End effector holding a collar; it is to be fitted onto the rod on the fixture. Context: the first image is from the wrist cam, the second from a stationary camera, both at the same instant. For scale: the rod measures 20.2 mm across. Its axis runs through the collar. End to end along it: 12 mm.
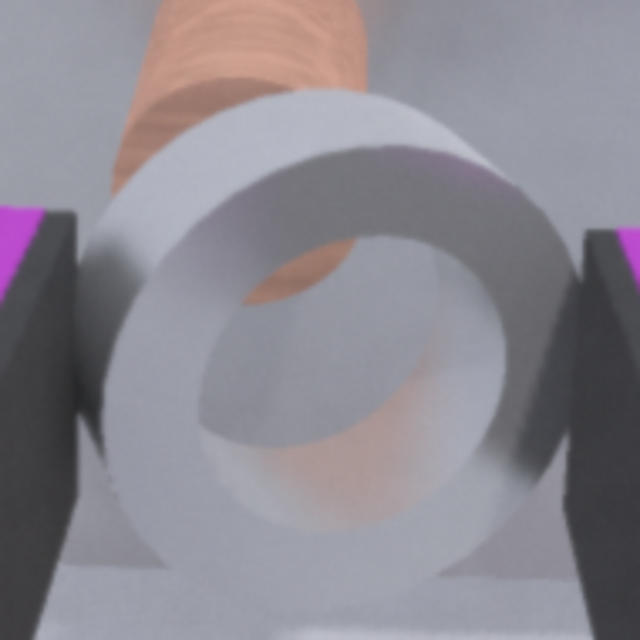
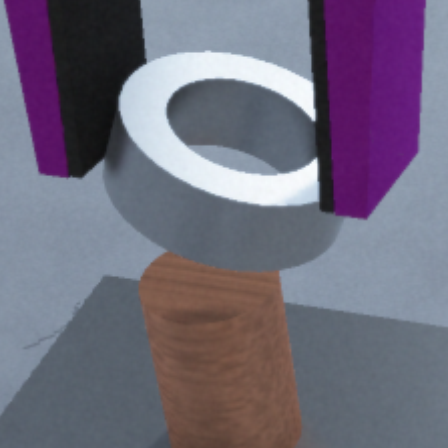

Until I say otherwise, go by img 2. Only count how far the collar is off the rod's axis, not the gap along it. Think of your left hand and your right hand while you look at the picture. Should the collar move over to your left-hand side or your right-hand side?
It should move over to the left-hand side.
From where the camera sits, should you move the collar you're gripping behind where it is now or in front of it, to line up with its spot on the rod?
Behind
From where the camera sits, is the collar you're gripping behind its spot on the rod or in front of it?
In front
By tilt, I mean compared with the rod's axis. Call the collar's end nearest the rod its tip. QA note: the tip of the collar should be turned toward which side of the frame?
Right
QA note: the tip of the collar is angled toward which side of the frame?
Left
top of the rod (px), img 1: [240, 194]
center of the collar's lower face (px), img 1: [299, 313]
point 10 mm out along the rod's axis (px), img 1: [231, 256]
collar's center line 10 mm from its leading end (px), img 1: [347, 375]
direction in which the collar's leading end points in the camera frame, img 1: [-0.36, -0.34, 0.87]
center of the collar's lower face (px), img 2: [224, 192]
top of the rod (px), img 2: [208, 279]
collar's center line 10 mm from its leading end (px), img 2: [241, 135]
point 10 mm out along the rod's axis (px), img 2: [198, 223]
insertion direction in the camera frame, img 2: [0.02, 0.80, 0.60]
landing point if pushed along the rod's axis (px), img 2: [240, 287]
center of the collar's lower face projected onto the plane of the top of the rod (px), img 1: [306, 204]
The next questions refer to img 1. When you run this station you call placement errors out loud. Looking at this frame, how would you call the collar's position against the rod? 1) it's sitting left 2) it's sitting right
2
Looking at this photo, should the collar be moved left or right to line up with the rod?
It should be moved left.
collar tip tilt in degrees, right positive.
-20
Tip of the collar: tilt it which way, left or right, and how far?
20° to the right
